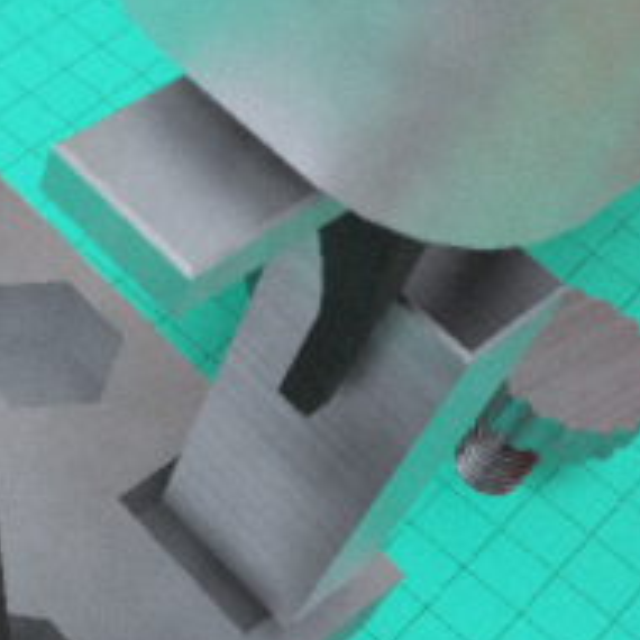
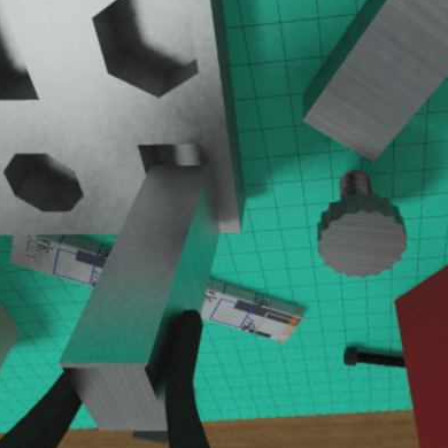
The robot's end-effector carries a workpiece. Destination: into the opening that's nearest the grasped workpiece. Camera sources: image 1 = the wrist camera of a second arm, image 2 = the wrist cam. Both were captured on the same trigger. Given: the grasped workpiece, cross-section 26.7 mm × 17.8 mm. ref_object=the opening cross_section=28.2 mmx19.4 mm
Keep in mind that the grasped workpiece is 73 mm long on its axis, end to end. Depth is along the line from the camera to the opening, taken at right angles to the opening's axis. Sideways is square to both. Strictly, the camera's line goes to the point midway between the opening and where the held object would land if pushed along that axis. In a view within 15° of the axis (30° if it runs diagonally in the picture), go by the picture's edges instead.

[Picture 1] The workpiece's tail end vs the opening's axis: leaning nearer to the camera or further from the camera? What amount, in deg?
nearer, 1.4 deg
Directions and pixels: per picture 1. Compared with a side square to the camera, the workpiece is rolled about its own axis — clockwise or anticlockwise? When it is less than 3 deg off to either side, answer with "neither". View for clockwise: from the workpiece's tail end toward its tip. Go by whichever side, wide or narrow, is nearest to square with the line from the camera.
clockwise
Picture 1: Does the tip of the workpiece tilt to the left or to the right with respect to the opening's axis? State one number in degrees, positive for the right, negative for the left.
+0.4
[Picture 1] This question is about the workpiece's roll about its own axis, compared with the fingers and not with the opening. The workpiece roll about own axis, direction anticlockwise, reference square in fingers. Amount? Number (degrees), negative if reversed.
0.0
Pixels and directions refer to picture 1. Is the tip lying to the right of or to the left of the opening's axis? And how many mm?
right, 5.0 mm
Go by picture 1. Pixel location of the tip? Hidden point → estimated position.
[262, 532]
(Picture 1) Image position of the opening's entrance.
[223, 532]
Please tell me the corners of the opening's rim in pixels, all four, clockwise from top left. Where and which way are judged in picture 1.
[116, 498], [204, 437], [332, 567], [245, 635]
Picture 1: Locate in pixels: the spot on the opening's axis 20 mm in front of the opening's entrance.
[259, 468]
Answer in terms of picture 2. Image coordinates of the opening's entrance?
[177, 182]
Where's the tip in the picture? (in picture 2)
[188, 199]
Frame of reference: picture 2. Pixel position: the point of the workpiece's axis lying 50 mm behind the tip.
[147, 318]
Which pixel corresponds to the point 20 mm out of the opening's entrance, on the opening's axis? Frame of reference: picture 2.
[164, 221]
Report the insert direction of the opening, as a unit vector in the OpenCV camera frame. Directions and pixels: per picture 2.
[-0.01, -0.68, 0.74]
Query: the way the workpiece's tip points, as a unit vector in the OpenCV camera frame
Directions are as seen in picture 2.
[0.02, -0.68, 0.73]
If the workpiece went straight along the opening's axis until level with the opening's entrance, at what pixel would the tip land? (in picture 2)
[189, 193]
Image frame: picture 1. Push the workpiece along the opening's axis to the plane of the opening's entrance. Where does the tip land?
[257, 542]
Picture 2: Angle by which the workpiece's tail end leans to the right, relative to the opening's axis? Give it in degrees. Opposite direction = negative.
-1.2
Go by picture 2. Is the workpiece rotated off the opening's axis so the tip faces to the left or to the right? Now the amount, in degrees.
right, 1.2 deg
